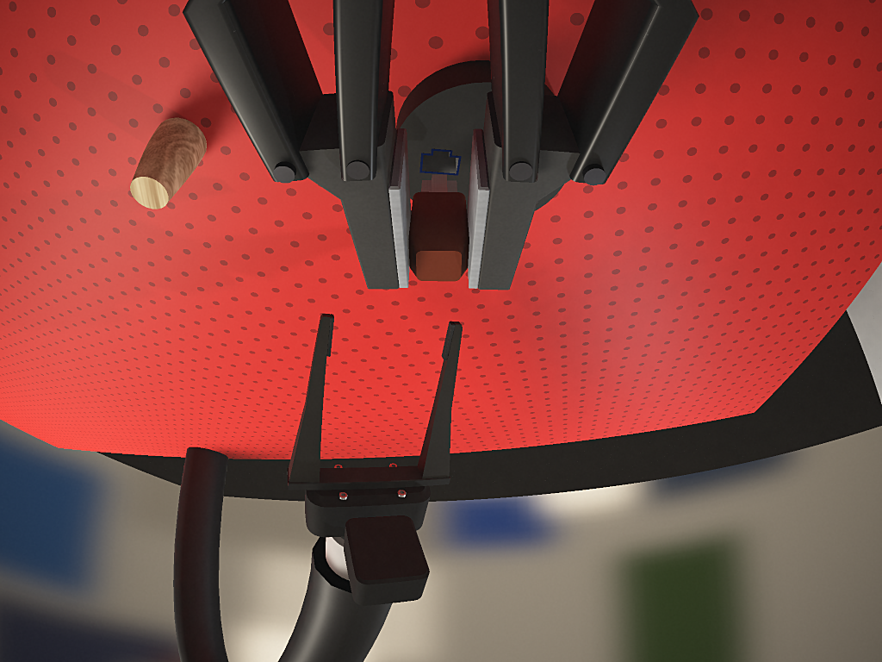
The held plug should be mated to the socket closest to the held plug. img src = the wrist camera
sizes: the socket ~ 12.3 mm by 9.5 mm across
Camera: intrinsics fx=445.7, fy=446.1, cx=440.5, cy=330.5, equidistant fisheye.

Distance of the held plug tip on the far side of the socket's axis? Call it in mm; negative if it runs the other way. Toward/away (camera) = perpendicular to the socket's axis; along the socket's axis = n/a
2.7
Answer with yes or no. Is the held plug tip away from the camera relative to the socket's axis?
Yes
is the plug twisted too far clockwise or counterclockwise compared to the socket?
counterclockwise
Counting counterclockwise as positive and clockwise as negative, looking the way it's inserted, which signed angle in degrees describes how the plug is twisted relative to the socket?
5°
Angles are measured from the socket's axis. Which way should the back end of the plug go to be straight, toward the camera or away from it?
Away from the camera, by 14°.
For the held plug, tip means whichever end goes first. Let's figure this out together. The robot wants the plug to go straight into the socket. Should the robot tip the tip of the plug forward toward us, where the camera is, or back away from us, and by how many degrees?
Forward toward us, 14 degrees.
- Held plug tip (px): [439, 188]
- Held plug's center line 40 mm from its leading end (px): [438, 256]
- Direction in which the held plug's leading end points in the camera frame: [0.00, -0.71, 0.70]
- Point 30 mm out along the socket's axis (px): [439, 223]
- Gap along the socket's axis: 10.2 mm
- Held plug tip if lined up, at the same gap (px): [440, 182]
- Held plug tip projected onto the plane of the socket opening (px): [439, 170]
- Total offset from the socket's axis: 2.7 mm
